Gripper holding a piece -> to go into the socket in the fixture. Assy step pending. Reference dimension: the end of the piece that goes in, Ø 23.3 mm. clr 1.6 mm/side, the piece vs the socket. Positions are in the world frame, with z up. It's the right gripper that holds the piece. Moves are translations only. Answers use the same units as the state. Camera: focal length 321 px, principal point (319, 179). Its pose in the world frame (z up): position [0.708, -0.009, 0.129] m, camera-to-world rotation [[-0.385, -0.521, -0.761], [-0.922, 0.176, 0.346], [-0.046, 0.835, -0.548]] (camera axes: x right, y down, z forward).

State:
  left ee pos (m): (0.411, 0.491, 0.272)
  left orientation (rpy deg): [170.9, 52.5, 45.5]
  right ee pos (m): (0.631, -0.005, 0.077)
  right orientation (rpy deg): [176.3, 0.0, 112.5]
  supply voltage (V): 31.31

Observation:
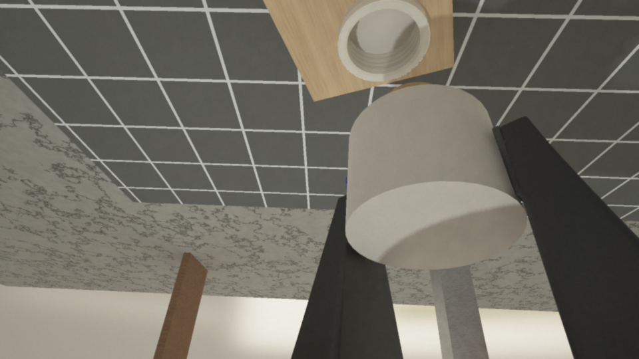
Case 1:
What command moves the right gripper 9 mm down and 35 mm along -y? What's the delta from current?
(0.000, -0.035, -0.009)

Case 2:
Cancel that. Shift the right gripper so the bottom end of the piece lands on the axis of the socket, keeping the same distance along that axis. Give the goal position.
(0.637, 0.001, 0.077)
